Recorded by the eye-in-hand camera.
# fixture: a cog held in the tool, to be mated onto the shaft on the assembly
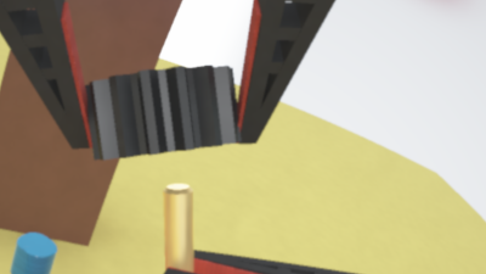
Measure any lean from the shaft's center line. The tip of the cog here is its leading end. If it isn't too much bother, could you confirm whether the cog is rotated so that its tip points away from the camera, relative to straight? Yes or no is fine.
No

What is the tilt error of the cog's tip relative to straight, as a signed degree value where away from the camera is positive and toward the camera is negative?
-7.8°

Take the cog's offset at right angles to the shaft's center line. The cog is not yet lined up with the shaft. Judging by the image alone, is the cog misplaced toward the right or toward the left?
Toward the left

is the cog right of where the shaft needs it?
no

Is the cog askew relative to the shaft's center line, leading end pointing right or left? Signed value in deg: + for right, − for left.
5.7

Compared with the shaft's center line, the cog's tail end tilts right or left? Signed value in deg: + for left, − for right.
5.7
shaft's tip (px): [178, 186]
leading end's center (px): [167, 149]
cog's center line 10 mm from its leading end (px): [162, 107]
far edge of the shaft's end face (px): [177, 183]
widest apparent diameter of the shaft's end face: 22 px
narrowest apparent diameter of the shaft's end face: 5 px

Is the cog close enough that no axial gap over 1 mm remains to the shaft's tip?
no
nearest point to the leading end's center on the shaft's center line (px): [177, 148]
